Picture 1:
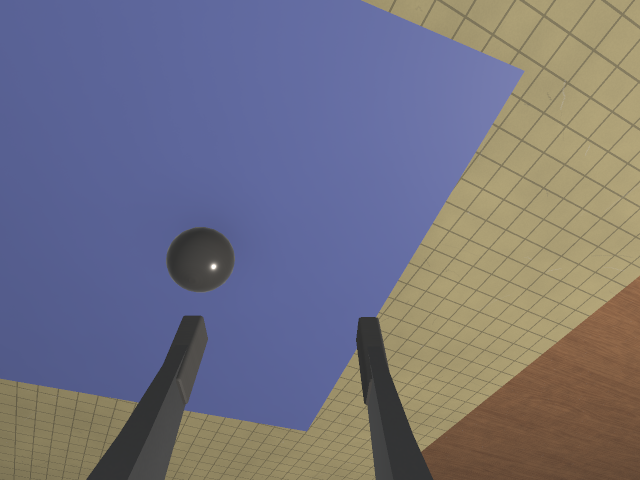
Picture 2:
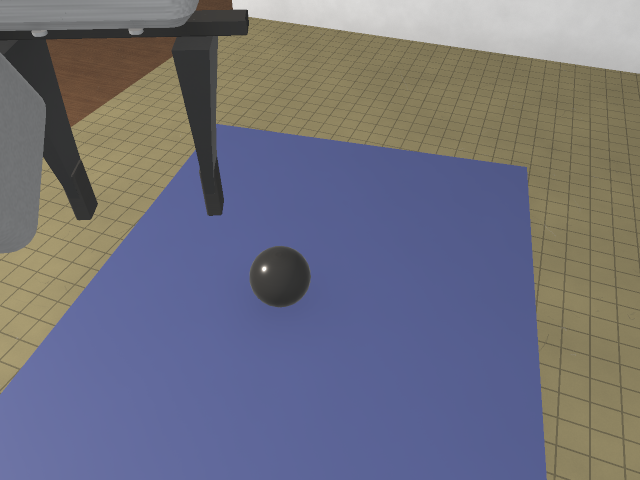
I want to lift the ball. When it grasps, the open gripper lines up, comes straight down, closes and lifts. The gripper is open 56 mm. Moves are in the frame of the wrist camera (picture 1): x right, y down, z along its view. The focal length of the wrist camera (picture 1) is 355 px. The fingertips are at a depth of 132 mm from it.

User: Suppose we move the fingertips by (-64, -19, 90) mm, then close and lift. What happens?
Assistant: It's held firmly, and lifts cleanly.

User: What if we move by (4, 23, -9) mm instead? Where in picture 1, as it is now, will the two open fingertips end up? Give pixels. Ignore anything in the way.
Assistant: (210, 402) and (372, 402)

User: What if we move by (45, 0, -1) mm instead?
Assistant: (329, 328) and (479, 329)

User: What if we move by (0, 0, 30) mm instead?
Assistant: (228, 311) and (350, 312)

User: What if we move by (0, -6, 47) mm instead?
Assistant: (236, 292) and (347, 293)
